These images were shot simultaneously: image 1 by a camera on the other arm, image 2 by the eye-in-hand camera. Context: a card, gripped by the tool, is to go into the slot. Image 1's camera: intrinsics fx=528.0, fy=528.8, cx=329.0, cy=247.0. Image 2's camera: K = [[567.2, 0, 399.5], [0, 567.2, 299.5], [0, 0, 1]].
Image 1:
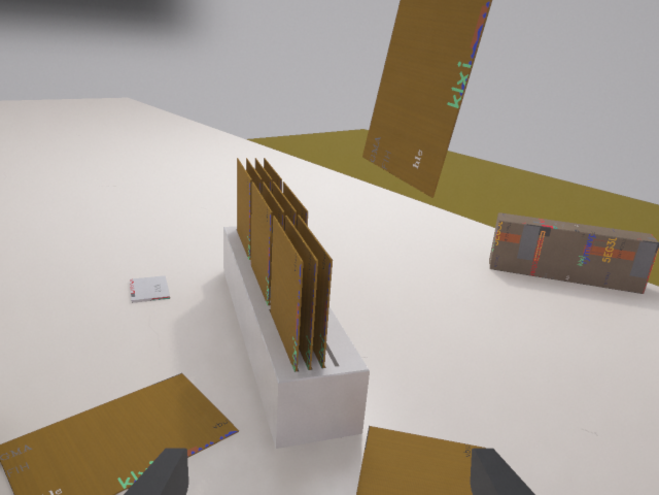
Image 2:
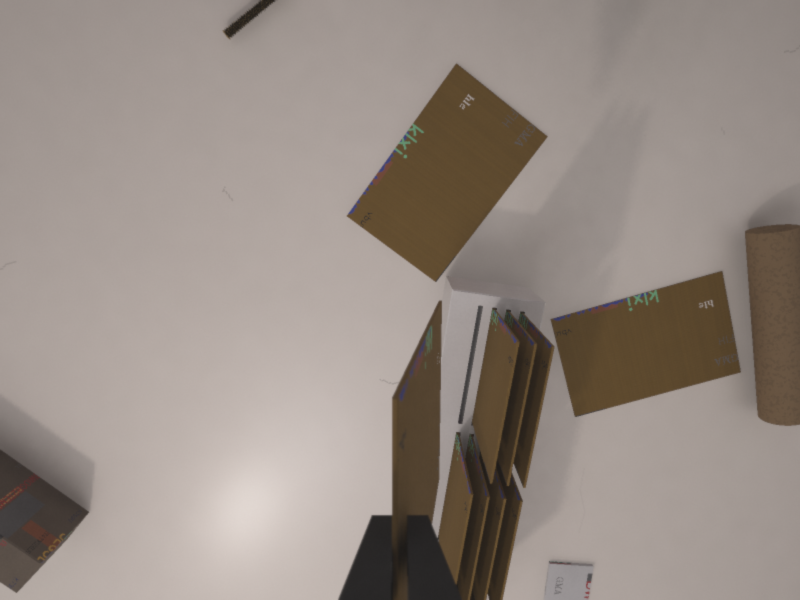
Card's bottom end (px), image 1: x=394, y=175
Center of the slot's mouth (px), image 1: x=319, y=333
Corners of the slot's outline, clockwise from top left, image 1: x=303, y=306, x=307, y=306, x=339, y=365, x=334, y=366
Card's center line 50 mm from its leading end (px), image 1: x=428, y=48
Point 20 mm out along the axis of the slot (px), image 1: x=322, y=296
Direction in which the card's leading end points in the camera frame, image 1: [-0.21, 0.91, 0.36]
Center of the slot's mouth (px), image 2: x=470, y=366
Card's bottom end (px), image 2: x=439, y=391
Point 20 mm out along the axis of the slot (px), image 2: x=475, y=381
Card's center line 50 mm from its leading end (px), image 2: x=421, y=467
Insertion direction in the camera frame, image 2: [0.00, -0.20, 0.98]
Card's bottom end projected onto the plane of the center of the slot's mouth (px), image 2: x=426, y=323
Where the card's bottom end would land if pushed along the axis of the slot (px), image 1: x=374, y=347
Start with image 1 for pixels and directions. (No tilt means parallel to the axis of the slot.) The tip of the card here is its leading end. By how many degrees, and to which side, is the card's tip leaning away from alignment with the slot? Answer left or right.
8 degrees, left
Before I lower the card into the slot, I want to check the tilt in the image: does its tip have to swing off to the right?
Yes
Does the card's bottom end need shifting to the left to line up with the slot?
Yes
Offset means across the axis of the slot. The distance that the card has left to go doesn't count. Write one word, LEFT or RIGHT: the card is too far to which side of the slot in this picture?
RIGHT
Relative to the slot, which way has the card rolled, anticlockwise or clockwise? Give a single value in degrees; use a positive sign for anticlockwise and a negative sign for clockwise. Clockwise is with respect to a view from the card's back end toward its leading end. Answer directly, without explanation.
8
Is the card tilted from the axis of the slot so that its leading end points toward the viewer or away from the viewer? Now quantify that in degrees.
Toward, 2°
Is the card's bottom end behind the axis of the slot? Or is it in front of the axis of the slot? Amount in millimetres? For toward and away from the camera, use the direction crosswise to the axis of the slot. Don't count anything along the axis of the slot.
In front, 7 mm
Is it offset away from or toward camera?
Toward
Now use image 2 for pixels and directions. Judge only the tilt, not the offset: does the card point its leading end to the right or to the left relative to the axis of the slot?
Right
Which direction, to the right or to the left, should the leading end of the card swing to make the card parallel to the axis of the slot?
Left
